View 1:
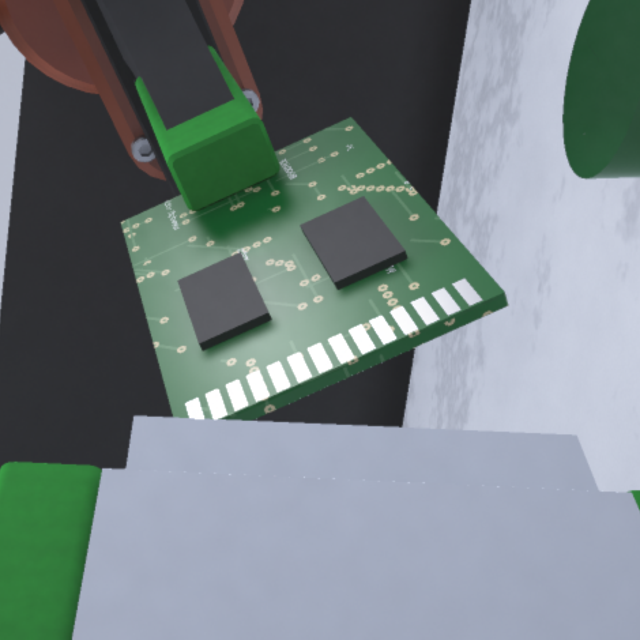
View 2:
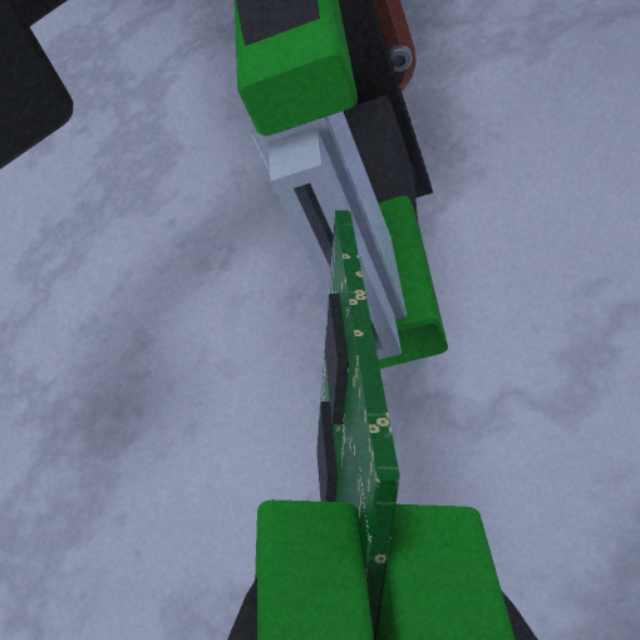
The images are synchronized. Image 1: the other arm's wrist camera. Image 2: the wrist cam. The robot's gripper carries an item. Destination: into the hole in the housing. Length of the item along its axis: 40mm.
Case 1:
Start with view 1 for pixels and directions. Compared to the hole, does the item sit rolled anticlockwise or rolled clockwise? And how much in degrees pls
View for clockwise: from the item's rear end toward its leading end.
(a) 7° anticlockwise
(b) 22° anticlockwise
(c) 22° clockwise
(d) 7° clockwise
c
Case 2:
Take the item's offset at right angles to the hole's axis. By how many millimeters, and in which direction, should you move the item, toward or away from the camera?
2.0 mm away from the camera
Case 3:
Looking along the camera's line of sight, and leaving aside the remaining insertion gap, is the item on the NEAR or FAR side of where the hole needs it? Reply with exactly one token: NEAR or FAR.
NEAR
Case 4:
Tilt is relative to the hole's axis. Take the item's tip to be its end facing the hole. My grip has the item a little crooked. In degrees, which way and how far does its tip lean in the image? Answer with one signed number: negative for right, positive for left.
-14°
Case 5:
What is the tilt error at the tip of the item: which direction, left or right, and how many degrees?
Right, 14°
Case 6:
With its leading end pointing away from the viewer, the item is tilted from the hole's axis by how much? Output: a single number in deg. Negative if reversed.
0
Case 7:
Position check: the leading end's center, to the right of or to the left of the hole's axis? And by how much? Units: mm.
right, 0.3 mm
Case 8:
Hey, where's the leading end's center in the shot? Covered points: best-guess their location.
(344, 373)
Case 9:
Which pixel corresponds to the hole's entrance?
(349, 452)
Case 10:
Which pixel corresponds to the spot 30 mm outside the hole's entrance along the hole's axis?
(326, 250)
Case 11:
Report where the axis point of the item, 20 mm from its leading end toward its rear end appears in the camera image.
(282, 257)
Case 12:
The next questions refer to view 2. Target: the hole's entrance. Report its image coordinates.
(342, 275)
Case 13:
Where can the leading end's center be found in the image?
(332, 326)
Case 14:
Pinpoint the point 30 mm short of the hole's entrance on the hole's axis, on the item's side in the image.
(373, 493)
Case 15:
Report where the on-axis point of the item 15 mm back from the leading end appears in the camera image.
(343, 409)
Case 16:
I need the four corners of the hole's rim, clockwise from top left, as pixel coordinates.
(293, 188), (310, 182), (383, 348), (369, 352)
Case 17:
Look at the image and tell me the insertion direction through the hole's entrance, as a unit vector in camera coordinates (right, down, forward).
[0.01, -0.72, 0.70]
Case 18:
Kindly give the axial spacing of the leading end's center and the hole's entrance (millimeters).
7.5 mm
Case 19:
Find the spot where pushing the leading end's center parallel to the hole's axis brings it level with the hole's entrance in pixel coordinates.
(326, 280)
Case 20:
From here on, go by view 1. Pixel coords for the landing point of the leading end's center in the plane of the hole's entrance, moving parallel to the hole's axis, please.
(351, 434)
